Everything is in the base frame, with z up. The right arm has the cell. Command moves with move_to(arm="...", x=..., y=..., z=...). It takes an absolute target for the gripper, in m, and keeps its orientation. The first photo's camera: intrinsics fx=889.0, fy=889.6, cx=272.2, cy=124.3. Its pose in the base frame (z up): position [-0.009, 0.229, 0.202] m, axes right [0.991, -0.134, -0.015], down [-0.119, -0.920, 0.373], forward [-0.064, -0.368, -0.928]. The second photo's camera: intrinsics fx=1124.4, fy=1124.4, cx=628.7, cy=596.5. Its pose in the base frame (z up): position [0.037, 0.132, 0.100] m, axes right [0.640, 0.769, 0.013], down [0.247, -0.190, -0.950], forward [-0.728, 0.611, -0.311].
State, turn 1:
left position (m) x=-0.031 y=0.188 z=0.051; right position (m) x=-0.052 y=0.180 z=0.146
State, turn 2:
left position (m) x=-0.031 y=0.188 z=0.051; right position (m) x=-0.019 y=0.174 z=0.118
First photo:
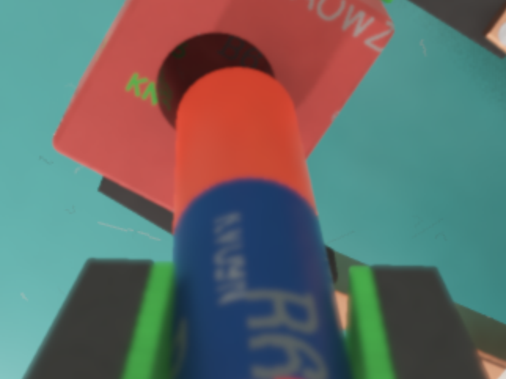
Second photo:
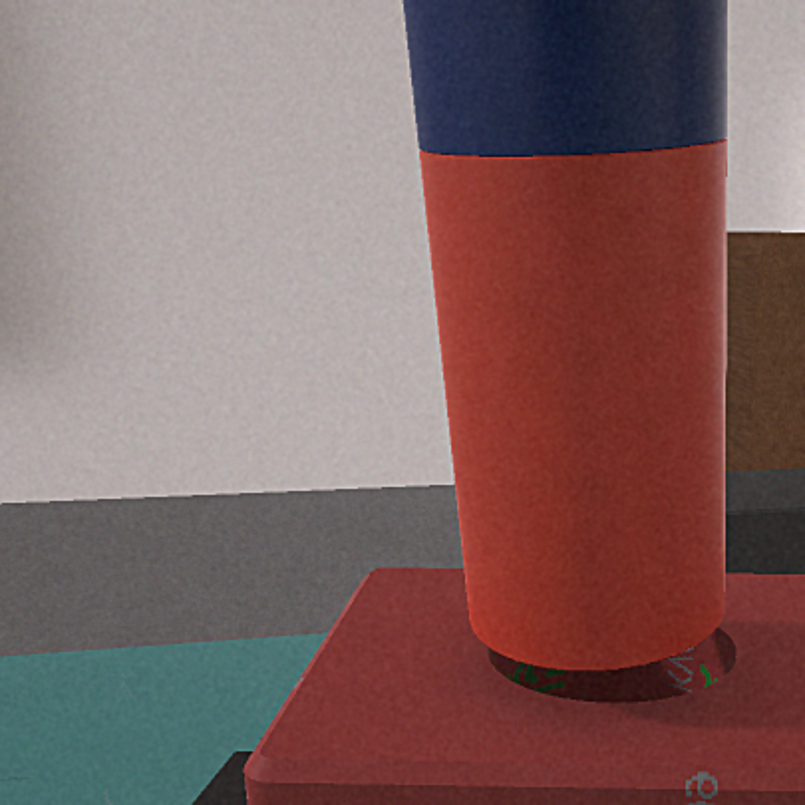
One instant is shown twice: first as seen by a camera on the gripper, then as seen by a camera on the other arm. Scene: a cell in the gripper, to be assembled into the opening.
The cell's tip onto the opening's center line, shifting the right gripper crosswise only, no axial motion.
move_to(arm="right", x=-0.022, y=0.178, z=0.118)
